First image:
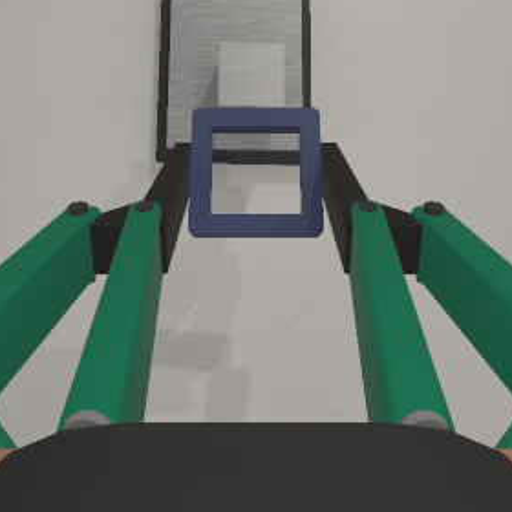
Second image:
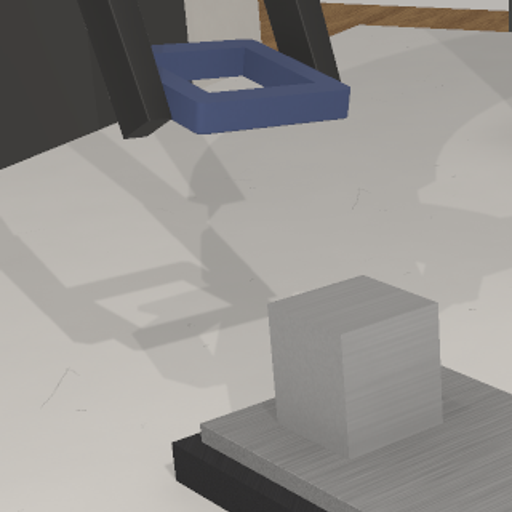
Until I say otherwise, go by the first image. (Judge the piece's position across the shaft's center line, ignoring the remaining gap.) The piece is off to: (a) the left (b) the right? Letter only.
a
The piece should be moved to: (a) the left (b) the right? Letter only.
b
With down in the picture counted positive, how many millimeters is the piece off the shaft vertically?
44 mm
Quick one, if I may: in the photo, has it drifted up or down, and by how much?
Down, 44 mm
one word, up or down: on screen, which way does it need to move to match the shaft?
up
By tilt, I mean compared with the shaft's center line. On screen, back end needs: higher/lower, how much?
Lower, 8.9°
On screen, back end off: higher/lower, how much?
Higher, 8.9°
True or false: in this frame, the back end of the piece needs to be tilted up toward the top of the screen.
False
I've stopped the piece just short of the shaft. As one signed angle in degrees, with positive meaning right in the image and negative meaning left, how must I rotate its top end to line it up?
4.9°
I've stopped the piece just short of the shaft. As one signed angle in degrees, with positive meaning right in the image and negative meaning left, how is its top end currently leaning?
-4.9°
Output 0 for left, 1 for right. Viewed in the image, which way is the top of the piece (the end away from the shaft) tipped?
0
